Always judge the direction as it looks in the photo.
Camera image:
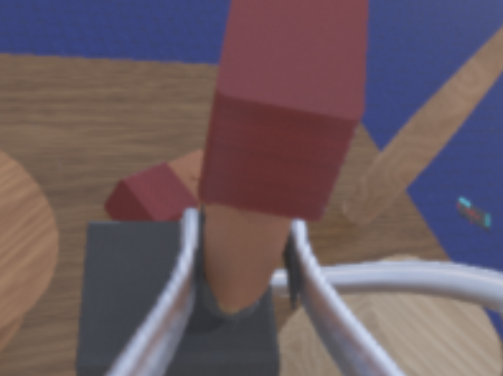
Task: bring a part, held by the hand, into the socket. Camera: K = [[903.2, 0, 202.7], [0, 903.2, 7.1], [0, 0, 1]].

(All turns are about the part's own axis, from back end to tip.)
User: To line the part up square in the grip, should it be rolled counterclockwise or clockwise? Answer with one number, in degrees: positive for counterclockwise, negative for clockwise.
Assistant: 8
